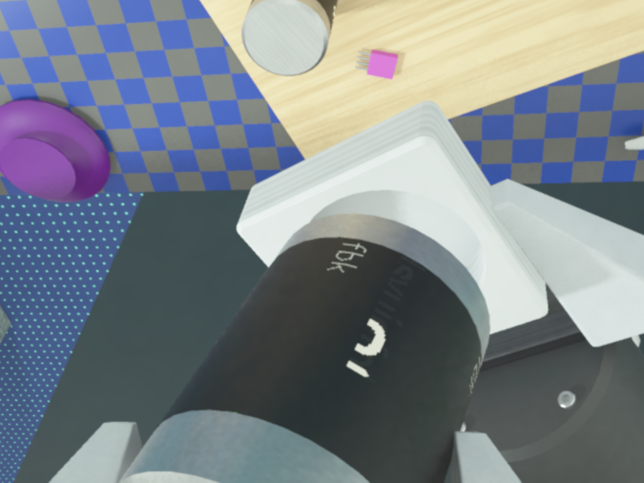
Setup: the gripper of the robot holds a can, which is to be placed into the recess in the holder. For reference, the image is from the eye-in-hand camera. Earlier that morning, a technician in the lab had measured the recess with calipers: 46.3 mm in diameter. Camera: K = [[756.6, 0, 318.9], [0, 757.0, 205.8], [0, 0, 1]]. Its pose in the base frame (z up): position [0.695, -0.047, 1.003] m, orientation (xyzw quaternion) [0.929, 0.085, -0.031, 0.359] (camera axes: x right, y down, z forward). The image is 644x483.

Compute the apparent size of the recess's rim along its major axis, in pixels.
187
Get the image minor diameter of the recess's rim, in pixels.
139
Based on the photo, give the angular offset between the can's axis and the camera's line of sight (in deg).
46
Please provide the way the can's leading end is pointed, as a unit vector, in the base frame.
[0.28, -0.03, -0.96]
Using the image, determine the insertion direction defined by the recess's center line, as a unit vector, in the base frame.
[0.05, -0.06, -1.00]
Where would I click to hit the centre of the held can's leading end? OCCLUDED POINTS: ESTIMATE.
(381, 298)
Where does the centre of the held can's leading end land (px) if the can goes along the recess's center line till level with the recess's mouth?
(394, 203)
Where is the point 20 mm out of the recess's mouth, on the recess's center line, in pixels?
(382, 324)
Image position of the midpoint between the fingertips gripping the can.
(294, 439)
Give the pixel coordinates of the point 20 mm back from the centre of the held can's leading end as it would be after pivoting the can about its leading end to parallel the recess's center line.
(371, 377)
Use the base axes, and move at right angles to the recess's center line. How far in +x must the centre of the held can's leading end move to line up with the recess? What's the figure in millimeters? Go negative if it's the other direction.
3
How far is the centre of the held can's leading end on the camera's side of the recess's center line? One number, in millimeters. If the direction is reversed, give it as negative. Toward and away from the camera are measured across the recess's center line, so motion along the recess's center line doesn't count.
19
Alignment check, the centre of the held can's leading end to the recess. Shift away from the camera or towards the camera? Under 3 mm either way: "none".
Away
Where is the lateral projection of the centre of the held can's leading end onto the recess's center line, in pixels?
(377, 362)
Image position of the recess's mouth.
(390, 265)
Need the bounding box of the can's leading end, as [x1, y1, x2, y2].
[290, 216, 481, 371]
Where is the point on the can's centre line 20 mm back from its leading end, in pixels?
(345, 371)
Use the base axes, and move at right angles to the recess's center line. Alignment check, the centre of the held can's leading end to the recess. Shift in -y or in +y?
-y
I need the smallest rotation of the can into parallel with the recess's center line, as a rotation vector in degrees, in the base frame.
[-1, 13, -1]
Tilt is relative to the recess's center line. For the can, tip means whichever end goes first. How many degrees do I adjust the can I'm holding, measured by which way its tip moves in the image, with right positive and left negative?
-14°
